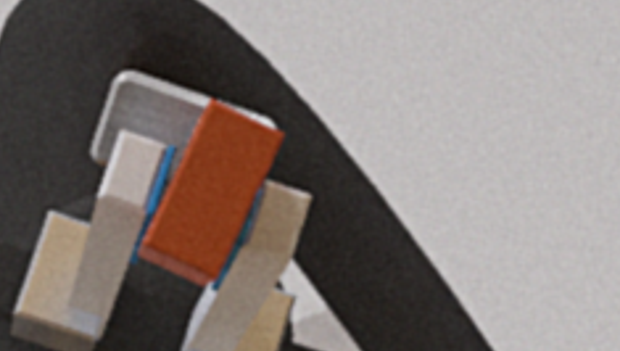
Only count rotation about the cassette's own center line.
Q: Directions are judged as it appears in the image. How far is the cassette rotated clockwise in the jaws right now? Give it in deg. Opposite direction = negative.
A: 6.3

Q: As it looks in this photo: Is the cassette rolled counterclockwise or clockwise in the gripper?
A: Clockwise
